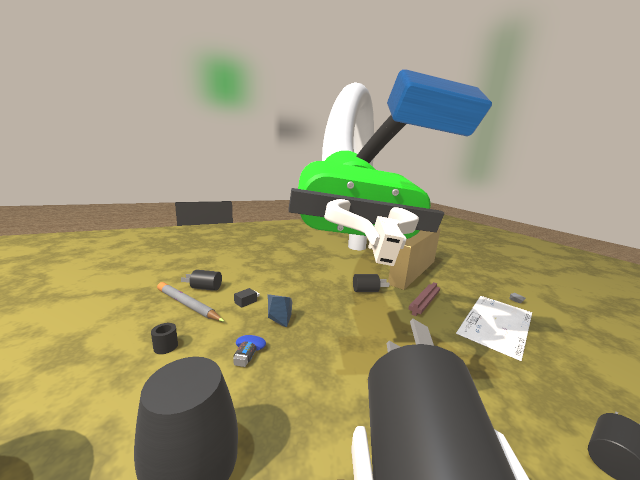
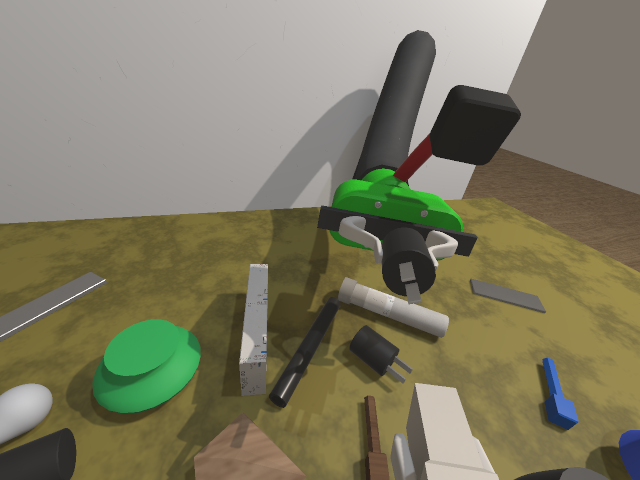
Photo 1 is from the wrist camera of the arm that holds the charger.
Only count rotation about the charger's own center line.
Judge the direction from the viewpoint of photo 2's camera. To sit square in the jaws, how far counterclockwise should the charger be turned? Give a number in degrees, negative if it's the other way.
-30
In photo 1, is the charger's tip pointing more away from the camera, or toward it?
away
